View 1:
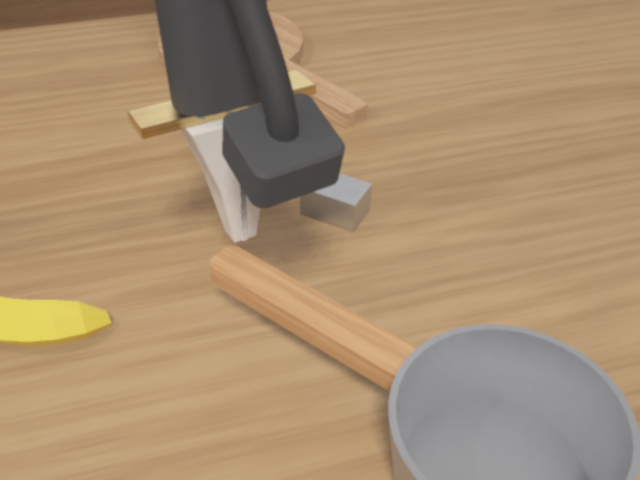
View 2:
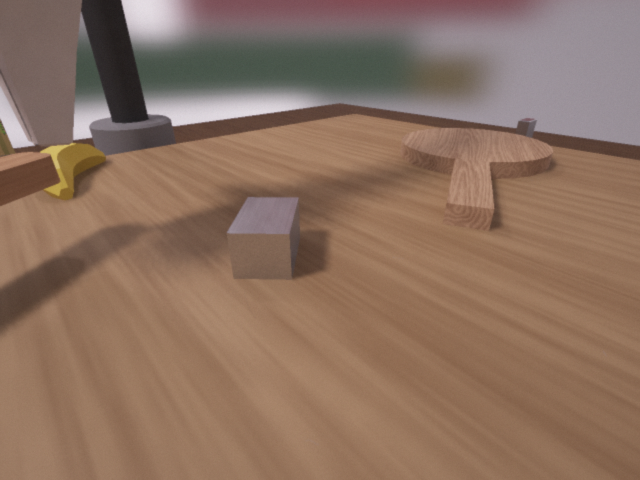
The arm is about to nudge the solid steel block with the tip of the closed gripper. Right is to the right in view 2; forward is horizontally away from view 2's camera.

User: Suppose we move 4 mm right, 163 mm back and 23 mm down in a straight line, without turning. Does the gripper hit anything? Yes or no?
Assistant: Yes
